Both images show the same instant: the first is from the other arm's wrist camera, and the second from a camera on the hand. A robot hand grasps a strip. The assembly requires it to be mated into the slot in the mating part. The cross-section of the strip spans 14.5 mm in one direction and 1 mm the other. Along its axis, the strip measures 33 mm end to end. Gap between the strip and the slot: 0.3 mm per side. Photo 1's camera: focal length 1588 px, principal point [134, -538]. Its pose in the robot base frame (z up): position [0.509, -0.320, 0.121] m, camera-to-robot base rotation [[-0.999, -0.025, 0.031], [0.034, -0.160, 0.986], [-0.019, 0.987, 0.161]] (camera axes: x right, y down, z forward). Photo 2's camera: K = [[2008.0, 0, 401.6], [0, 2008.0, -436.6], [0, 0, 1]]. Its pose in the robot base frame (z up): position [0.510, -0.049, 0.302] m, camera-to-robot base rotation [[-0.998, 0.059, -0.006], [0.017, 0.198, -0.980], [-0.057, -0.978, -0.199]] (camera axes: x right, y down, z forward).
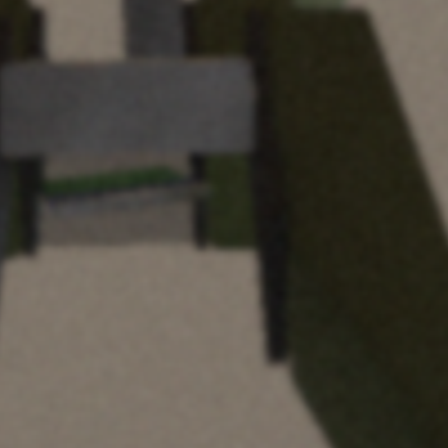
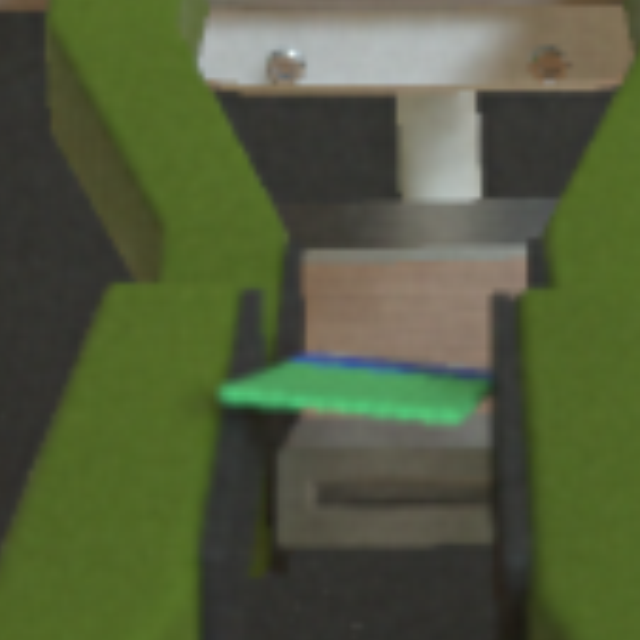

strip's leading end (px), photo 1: [133, 202]
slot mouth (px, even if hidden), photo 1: [132, 97]
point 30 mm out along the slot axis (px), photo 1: [138, 87]
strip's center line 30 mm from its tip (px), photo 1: [105, 177]
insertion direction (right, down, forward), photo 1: [-0.02, -0.34, -0.94]
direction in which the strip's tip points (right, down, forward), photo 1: [0.10, -0.34, -0.93]
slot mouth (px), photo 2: [413, 495]
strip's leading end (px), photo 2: [411, 365]
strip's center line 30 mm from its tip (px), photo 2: [347, 401]
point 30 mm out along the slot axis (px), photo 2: [410, 564]
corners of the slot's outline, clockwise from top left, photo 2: [312, 484], [514, 483], [515, 506], [312, 507]
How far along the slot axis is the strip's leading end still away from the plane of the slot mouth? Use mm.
Hard to tell from this far: probably 0 to 13 mm. A closer look would help.
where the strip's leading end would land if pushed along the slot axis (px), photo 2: [411, 364]
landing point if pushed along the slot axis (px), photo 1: [133, 203]
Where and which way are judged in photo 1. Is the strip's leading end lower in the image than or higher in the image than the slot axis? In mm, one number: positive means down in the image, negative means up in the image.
+9
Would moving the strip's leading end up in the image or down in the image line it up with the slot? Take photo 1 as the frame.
up
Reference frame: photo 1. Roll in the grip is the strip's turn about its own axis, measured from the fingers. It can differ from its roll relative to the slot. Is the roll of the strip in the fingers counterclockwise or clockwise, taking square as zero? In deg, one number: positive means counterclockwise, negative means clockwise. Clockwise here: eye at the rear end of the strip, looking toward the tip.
-4
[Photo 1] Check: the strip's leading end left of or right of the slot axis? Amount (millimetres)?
0 mm
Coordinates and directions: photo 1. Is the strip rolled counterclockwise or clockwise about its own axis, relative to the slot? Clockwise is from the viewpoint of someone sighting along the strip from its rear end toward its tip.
clockwise
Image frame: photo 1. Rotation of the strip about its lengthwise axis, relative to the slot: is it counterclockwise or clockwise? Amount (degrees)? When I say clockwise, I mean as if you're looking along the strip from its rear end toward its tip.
clockwise, 5°
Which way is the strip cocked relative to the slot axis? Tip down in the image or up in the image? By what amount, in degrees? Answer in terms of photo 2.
0°
